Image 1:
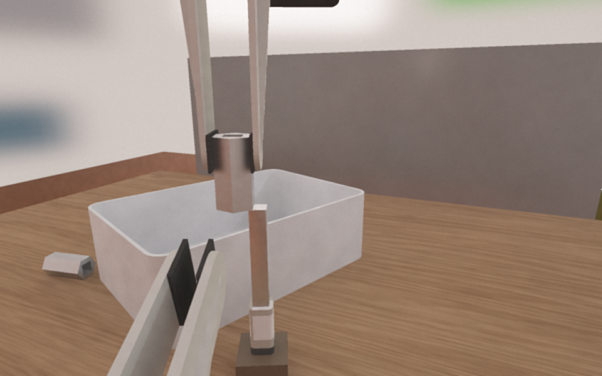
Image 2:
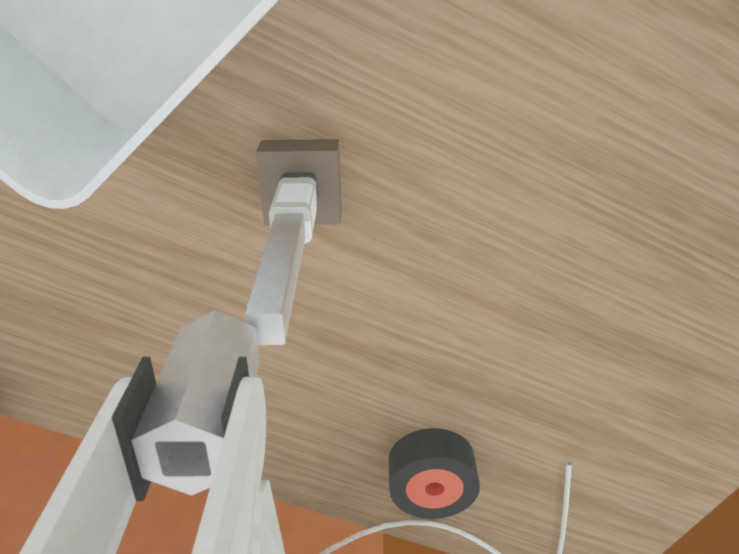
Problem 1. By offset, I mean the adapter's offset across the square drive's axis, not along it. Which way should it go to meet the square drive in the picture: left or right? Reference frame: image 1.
Right
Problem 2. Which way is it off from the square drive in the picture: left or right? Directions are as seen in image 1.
Left
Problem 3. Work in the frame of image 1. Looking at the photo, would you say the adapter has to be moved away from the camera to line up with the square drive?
Yes
